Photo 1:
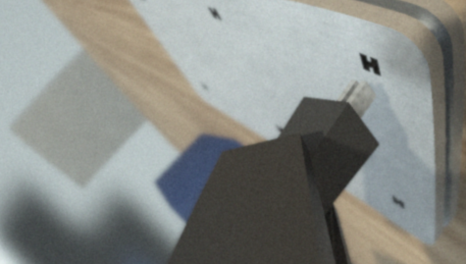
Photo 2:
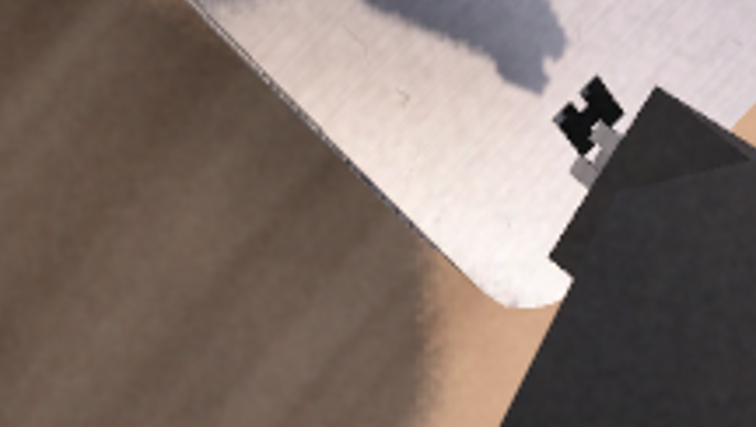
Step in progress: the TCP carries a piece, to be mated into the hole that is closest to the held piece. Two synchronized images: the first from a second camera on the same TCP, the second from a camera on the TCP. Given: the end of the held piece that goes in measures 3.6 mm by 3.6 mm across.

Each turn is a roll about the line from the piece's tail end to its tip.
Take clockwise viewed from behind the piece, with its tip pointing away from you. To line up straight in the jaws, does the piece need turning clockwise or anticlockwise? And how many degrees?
Clockwise, 18 deg
